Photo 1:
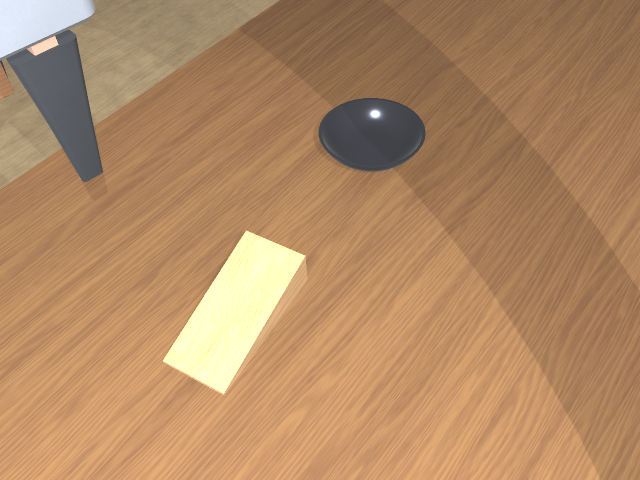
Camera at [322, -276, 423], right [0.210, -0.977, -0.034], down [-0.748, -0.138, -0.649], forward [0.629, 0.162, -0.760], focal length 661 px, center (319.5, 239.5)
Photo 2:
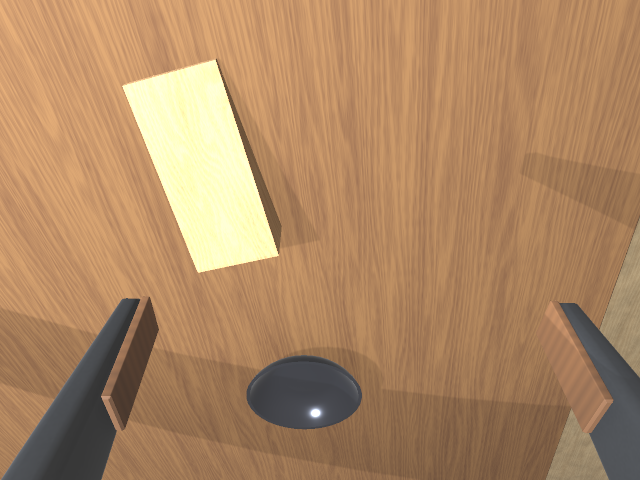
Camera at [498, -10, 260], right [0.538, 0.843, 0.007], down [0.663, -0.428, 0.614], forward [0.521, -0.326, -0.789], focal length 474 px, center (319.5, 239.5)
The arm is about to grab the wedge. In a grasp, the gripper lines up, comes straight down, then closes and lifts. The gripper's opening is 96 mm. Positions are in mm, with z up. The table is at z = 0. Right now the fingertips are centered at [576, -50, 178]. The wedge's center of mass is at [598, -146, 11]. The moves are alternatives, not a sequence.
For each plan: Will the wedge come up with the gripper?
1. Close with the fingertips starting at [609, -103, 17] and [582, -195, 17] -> Yes
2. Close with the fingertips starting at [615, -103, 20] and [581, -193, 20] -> Yes
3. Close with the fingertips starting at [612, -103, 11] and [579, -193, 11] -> Yes
